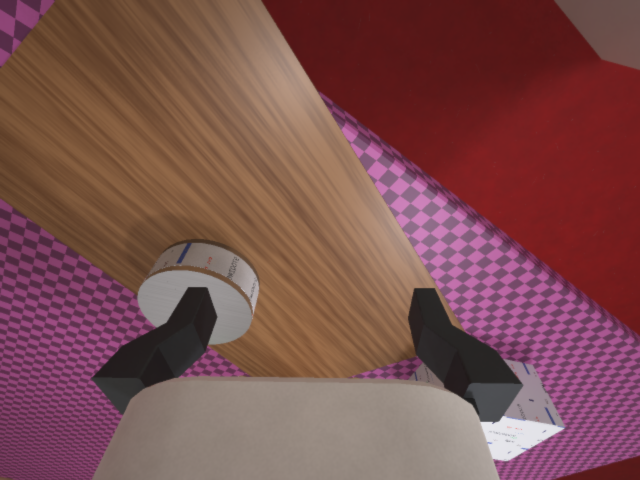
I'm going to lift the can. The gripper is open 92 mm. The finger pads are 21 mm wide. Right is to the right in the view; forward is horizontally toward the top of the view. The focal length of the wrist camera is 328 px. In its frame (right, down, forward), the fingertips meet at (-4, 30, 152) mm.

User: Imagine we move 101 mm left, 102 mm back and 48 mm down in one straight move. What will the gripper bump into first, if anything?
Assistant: Nothing

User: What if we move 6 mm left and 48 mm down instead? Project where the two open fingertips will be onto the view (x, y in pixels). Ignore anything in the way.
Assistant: (226, 239) and (384, 239)

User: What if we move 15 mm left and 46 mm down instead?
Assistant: (210, 241) and (369, 241)
